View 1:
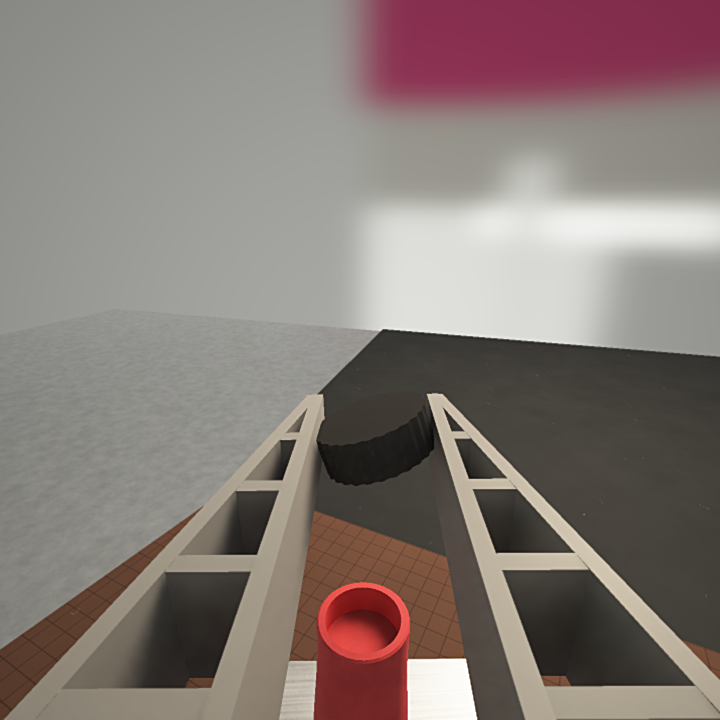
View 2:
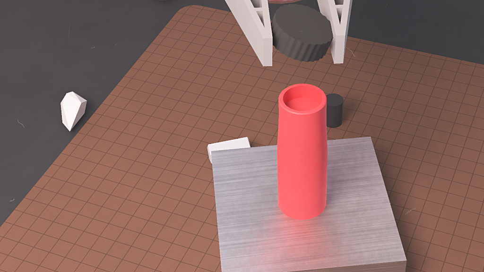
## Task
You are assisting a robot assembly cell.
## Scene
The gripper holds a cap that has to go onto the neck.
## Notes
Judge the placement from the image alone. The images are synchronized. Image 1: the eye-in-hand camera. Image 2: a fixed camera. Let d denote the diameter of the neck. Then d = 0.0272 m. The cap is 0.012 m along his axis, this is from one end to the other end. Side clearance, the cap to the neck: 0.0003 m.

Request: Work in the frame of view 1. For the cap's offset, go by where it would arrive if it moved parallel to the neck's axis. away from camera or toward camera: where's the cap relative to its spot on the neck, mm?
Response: away from camera, 10.9 mm
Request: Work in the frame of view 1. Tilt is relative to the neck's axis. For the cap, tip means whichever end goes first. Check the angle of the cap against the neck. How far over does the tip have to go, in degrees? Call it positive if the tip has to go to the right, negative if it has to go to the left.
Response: -19°
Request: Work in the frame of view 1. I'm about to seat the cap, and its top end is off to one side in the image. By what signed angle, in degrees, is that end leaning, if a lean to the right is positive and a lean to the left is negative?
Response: -19°
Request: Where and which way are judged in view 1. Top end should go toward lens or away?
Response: toward
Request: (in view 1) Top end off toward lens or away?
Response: away
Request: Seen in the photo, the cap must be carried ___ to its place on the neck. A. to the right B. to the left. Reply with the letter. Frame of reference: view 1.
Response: B
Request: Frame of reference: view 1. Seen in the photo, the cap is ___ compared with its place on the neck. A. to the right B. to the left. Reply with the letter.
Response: A
